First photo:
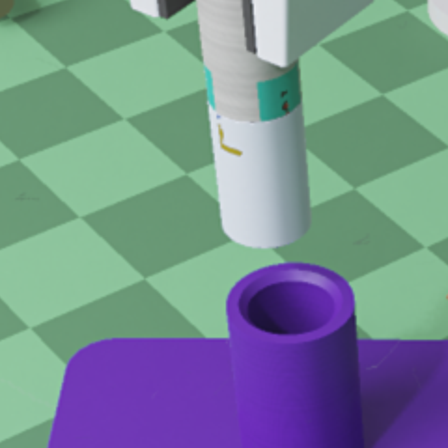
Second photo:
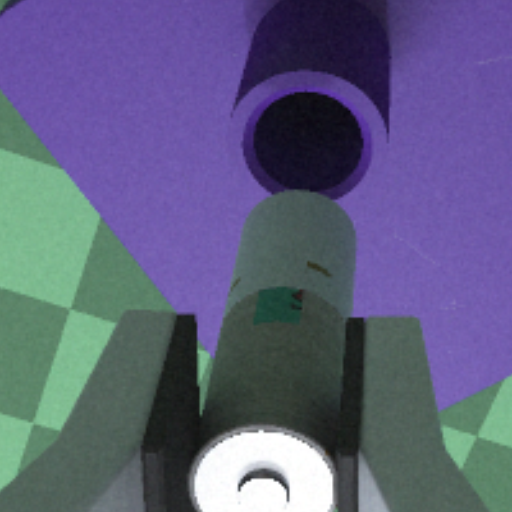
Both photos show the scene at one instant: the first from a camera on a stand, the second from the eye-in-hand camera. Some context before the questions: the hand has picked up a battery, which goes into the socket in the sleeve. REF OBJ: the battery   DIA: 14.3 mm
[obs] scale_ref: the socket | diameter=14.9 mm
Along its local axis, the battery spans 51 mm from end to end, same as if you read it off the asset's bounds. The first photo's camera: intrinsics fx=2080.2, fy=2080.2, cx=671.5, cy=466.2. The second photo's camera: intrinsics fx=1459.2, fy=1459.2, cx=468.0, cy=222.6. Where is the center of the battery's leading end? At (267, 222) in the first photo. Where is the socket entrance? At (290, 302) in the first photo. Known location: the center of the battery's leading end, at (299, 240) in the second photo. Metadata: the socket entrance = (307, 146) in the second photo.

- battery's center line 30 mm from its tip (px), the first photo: (252, 64)
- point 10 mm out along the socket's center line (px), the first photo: (286, 255)
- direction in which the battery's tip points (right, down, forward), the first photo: [-0.06, 0.72, 0.69]
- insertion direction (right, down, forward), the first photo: [-0.06, 0.72, 0.69]
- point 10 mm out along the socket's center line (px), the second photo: (303, 178)
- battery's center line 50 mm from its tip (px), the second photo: (264, 488)
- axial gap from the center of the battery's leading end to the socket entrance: 19.5 mm
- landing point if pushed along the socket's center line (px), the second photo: (308, 174)
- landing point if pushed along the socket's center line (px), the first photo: (276, 315)
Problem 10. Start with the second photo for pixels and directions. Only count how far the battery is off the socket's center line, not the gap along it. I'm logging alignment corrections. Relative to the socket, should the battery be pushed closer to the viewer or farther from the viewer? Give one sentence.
It should be pushed closer to the viewer.
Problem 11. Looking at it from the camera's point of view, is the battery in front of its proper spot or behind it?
behind
